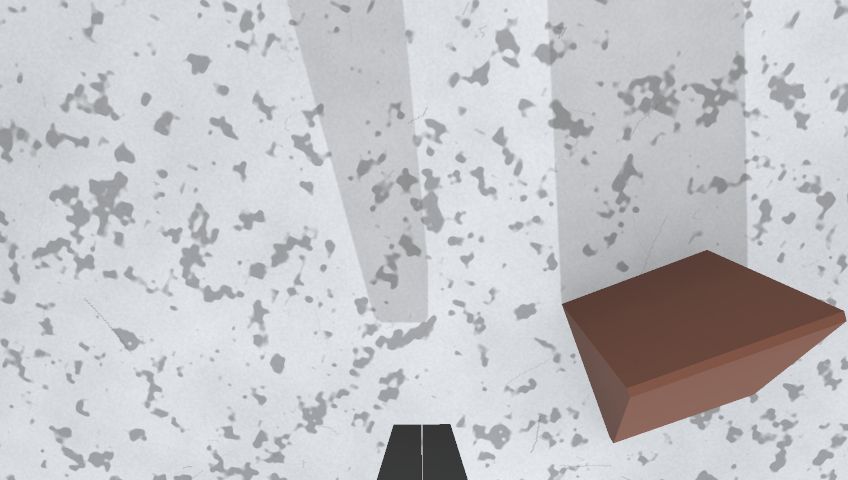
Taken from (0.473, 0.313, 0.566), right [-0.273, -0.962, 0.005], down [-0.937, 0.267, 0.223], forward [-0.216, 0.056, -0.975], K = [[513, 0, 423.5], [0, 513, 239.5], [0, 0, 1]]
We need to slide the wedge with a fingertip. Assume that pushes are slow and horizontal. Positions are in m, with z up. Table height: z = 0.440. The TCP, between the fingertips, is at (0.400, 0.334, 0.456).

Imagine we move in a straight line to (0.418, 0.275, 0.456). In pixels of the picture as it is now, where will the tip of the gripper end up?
(650, 315)

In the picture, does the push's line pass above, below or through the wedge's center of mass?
Above it

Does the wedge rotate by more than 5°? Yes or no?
Yes

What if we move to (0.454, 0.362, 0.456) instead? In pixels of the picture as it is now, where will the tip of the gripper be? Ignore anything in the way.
(233, 272)
